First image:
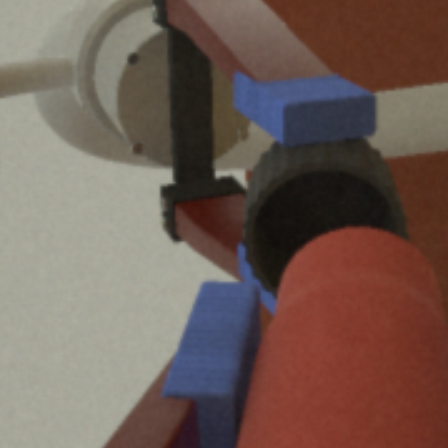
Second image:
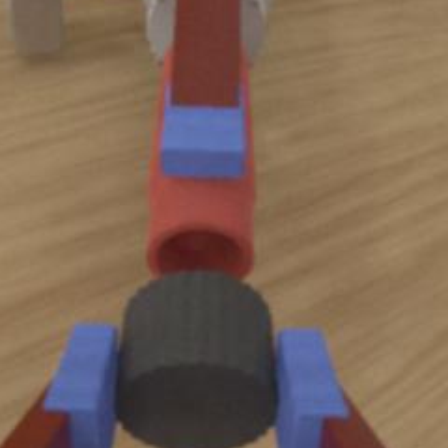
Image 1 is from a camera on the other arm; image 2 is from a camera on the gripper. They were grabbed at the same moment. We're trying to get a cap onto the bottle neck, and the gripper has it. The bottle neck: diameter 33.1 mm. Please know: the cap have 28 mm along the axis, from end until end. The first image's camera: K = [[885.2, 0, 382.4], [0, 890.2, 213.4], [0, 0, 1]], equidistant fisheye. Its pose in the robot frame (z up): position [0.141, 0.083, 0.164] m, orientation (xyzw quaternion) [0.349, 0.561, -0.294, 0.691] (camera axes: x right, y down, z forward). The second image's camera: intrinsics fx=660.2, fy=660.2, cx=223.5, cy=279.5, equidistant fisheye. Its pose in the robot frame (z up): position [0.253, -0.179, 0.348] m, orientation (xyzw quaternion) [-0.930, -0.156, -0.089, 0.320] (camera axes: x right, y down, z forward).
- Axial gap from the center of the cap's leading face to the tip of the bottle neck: 30 mm
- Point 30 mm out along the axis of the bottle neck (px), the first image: [360, 241]
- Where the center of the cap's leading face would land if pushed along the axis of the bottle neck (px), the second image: [199, 242]
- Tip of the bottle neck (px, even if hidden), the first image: [359, 301]
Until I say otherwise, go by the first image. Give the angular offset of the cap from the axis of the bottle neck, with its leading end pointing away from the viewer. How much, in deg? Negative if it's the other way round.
0
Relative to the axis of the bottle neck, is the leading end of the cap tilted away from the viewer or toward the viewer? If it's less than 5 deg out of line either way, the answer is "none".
none
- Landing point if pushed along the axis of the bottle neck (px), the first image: [319, 299]
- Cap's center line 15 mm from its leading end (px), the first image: [323, 216]
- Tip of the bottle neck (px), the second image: [199, 260]
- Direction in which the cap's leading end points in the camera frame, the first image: [0.10, 0.37, -0.92]
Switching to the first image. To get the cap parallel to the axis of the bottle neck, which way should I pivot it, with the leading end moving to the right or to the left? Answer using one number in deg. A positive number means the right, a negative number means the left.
-5
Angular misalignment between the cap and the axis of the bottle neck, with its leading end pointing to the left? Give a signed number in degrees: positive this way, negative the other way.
-5
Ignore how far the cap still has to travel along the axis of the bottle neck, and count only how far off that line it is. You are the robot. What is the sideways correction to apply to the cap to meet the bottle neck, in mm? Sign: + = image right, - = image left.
+8 mm
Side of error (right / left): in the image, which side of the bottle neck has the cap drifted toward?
Left
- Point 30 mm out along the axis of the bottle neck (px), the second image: [197, 342]
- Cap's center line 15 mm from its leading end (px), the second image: [196, 368]
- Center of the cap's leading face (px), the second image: [197, 323]
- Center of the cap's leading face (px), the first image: [325, 240]
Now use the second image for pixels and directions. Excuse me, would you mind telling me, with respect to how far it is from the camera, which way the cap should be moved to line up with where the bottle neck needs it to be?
Farther from the camera
